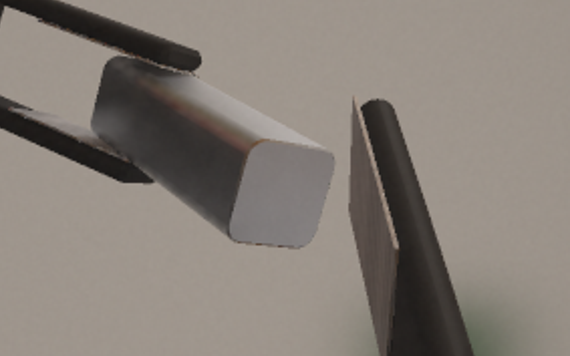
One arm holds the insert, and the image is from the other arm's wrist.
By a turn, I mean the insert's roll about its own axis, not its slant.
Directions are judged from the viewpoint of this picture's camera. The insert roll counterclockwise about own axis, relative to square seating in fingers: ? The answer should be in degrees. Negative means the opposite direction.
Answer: 7

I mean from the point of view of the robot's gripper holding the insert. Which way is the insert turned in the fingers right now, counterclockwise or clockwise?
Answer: clockwise
